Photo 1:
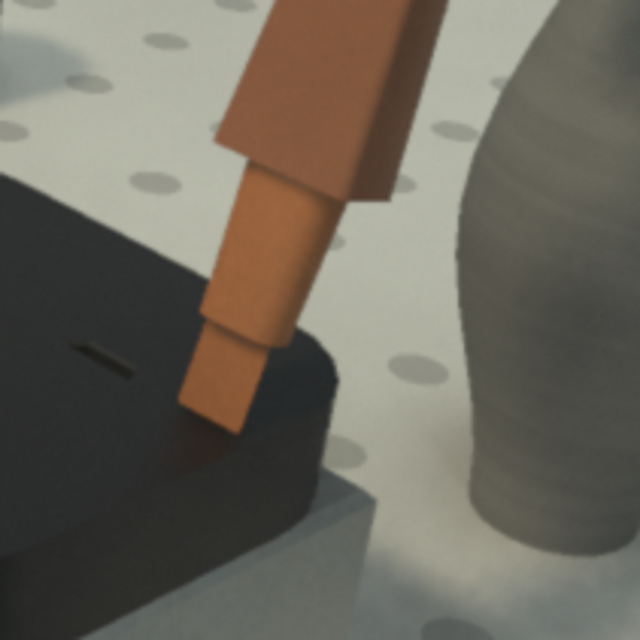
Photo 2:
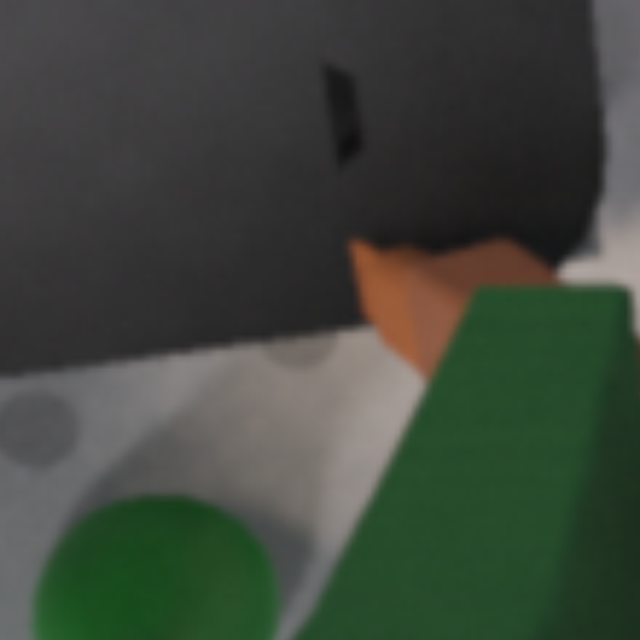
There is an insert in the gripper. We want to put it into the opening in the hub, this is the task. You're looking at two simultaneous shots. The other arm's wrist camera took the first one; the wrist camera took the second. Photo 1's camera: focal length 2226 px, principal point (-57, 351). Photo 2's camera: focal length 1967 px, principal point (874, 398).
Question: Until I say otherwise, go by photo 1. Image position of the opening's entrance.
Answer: (104, 357)
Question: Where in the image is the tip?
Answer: (211, 417)
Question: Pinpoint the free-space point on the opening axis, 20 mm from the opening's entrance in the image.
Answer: (139, 119)
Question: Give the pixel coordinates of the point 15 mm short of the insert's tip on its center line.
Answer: (279, 229)
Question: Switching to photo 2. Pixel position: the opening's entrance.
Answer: (345, 115)
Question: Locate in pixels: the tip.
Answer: (364, 275)
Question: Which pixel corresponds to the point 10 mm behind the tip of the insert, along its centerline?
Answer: (418, 308)
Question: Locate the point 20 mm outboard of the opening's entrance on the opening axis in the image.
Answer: (364, 181)
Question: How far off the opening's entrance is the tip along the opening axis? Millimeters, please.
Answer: 0.3 mm
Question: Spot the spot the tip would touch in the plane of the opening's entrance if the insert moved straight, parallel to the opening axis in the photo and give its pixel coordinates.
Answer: (364, 274)
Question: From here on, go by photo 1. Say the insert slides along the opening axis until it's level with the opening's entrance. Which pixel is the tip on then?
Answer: (210, 420)
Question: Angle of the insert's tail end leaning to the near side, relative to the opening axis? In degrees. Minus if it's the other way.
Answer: -13
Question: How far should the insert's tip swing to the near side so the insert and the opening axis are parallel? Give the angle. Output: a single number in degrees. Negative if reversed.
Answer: -13
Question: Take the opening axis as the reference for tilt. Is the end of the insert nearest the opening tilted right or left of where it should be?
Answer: left
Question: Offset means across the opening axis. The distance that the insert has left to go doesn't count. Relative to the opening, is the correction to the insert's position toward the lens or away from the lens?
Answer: Away from the lens
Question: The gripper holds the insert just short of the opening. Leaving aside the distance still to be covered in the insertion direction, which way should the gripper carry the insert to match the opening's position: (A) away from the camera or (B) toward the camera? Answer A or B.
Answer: A
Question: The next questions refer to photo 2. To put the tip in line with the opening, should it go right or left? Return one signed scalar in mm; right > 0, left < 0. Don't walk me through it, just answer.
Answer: -0.3
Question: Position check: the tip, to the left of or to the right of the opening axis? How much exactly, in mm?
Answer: Right, 0.3 mm
